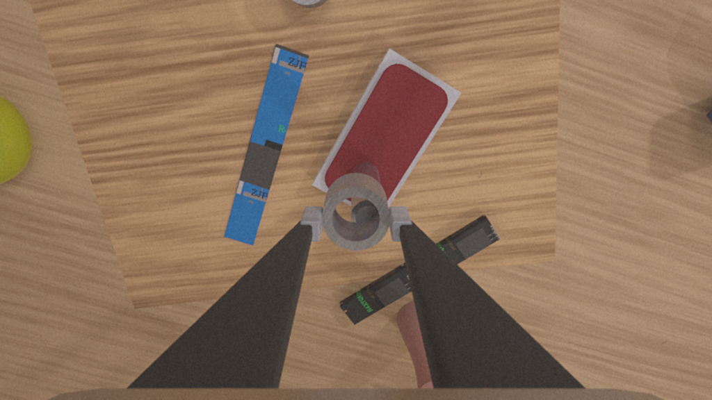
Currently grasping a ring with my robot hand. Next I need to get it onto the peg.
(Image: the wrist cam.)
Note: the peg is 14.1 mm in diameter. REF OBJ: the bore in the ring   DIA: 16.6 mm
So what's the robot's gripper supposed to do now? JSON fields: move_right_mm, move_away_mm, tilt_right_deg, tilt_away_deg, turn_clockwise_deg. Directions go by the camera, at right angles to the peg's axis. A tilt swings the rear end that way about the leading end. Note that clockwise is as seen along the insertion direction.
{"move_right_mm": 4.7, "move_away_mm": 6.9, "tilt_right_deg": 0, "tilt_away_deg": 0, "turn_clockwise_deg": 0}
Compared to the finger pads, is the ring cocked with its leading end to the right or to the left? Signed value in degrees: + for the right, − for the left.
0
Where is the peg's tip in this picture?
(368, 218)
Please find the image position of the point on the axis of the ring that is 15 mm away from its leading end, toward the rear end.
(355, 216)
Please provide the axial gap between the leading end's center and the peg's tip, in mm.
0.2 mm
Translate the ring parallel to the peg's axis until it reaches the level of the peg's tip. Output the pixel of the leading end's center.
(355, 202)
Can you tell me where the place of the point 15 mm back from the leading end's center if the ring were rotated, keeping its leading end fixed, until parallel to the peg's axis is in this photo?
(355, 216)
